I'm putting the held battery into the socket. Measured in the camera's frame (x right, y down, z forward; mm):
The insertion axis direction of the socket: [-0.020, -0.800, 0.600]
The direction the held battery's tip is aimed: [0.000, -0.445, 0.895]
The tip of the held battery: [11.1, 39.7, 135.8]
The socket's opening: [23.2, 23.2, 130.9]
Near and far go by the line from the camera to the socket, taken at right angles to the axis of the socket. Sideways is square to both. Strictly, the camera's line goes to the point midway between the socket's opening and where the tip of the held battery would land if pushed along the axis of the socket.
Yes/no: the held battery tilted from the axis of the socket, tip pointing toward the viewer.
No
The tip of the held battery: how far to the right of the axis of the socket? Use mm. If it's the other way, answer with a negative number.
-14
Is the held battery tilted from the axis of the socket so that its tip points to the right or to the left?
Left
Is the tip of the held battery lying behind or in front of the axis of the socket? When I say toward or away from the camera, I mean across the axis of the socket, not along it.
Behind
